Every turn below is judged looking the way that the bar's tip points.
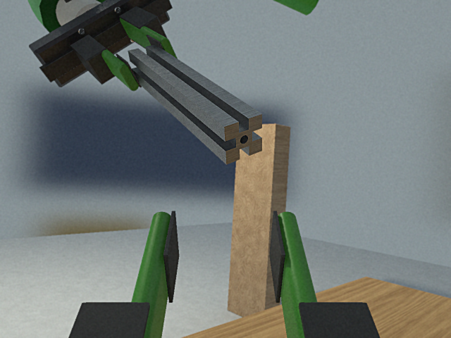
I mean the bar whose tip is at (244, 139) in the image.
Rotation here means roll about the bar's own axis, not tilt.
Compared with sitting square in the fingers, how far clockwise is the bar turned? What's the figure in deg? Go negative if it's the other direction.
-18
